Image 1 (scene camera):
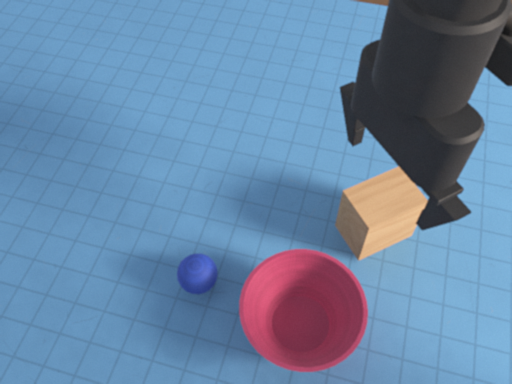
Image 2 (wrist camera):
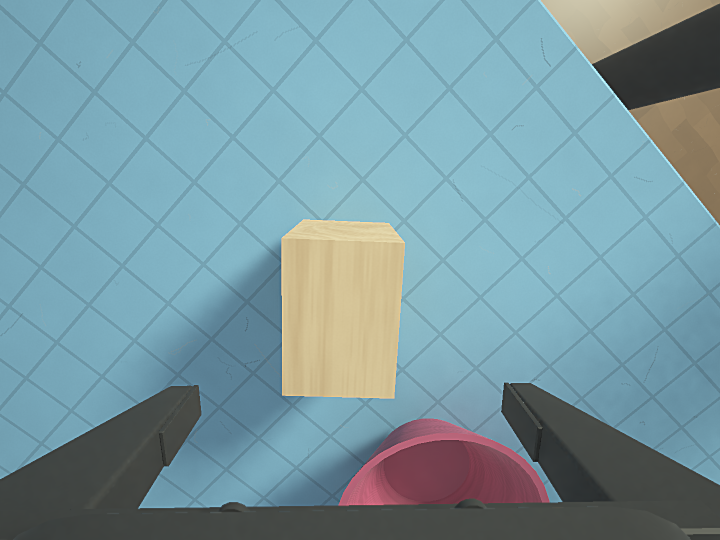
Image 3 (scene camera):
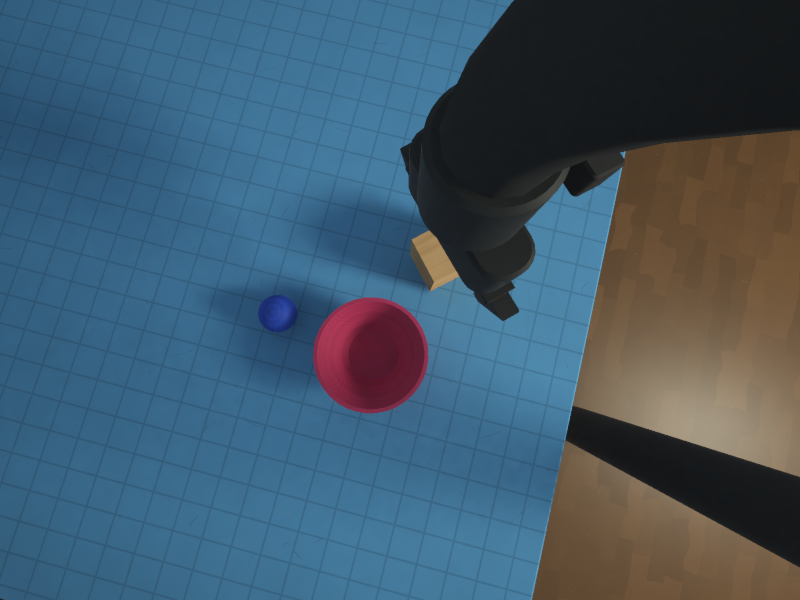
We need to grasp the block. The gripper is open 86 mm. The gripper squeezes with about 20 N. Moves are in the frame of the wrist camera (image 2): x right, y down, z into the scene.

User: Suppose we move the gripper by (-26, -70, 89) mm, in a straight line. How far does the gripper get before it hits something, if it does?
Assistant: About 94 mm

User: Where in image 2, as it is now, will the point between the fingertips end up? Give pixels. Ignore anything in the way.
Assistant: (304, 205)

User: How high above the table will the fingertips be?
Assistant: -6 mm

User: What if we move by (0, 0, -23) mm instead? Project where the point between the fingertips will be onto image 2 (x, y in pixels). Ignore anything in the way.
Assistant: (350, 432)

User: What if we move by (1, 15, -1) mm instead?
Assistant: (354, 452)

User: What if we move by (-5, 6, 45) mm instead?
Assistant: (341, 375)

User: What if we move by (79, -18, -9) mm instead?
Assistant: (654, 341)

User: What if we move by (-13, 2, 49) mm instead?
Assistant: (322, 364)

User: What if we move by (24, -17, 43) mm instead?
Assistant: (415, 320)

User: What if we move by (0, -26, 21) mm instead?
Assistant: (353, 301)

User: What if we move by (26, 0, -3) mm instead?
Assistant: (446, 401)
